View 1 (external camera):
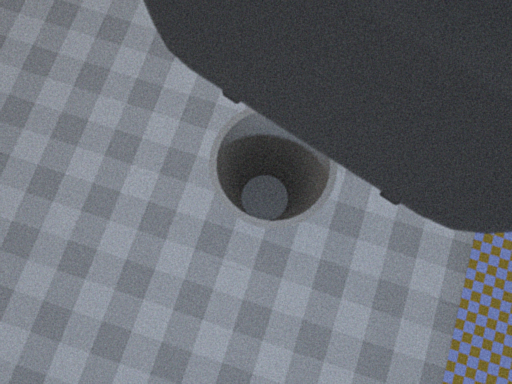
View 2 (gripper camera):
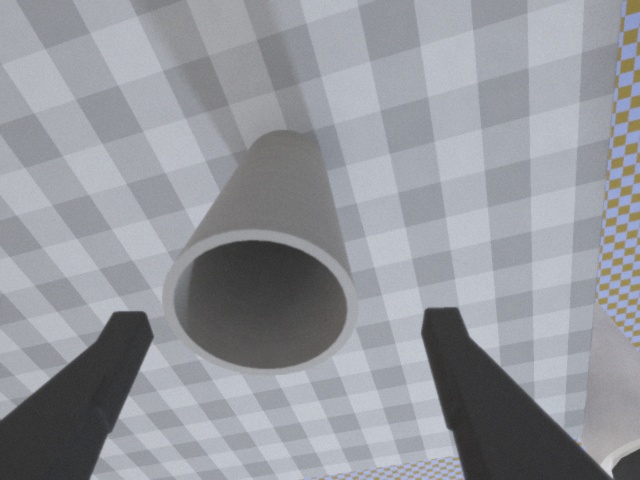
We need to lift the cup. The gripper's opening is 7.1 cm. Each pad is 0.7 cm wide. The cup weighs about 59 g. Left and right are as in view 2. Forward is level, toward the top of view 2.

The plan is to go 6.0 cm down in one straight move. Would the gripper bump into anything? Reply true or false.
true
